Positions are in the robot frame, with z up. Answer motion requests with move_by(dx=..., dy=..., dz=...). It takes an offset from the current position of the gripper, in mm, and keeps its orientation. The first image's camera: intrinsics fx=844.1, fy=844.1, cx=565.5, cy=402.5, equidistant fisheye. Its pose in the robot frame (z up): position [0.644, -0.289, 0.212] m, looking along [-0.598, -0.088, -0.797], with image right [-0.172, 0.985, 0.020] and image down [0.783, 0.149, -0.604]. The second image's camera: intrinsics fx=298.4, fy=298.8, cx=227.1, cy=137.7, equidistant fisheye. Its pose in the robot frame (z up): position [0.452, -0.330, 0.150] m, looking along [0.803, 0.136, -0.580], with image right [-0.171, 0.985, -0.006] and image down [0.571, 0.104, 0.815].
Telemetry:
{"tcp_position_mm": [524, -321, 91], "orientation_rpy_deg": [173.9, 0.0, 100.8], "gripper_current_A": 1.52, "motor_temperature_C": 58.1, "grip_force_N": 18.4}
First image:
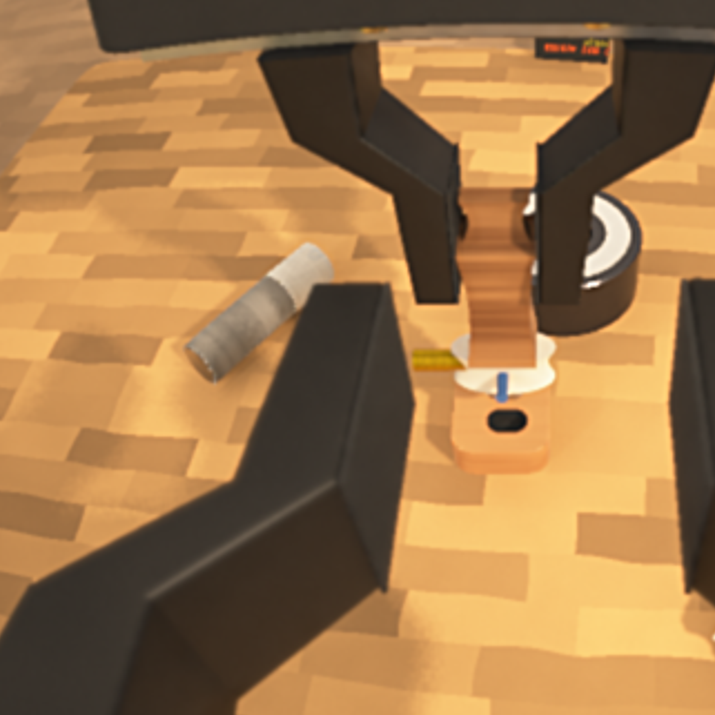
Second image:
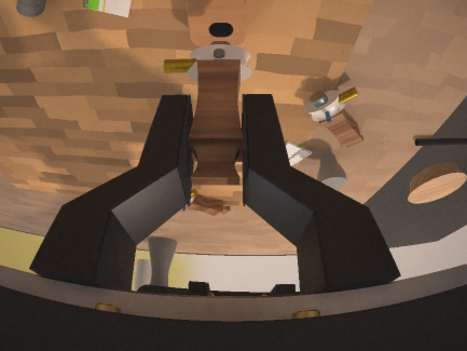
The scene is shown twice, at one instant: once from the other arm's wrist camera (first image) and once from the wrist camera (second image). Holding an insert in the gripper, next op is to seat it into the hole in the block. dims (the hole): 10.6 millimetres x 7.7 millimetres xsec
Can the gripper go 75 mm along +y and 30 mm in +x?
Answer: move_by(dx=30, dy=75, dz=0)
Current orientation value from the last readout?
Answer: [173.9, 0.0, 100.8]
